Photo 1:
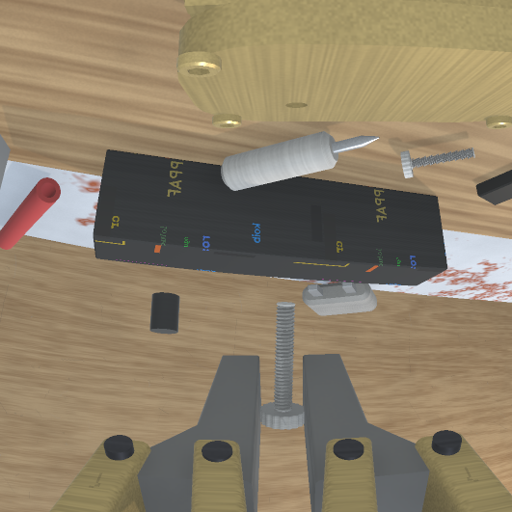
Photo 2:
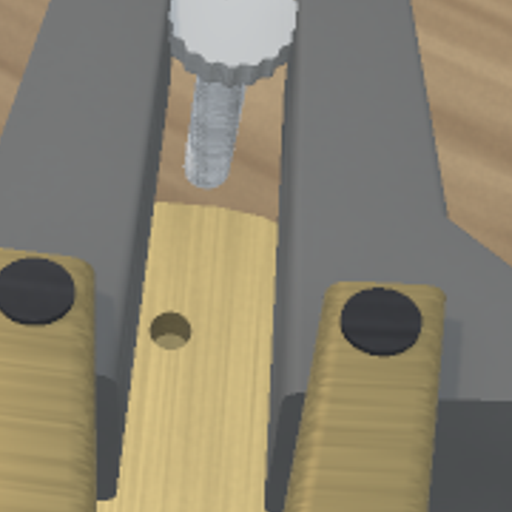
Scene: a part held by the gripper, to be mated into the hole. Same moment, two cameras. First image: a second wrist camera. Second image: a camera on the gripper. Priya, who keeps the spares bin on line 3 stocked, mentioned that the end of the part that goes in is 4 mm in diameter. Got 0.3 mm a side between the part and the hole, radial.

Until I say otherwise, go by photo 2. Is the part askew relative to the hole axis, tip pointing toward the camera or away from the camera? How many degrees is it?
0°
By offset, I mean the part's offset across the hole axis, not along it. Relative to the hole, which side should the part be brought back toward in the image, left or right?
Left
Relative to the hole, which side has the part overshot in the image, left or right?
Right
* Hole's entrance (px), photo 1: [296, 105]
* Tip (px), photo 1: [285, 303]
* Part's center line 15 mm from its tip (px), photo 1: [283, 373]
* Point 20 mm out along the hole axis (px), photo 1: [297, 201]
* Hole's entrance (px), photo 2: [170, 330]
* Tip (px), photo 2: [206, 169]
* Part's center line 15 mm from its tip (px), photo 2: [220, 85]
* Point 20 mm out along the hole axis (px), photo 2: [172, 262]
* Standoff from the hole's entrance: 0.041 m
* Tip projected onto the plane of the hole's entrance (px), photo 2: [195, 330]
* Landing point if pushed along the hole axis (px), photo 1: [283, 105]
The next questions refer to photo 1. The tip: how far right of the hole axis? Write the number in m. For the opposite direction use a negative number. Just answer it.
-0.003
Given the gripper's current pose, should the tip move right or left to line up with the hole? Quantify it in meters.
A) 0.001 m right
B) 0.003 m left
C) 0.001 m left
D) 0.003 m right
D
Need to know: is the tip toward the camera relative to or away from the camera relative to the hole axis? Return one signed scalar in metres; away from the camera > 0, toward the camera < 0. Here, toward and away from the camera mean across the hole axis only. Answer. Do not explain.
0.000
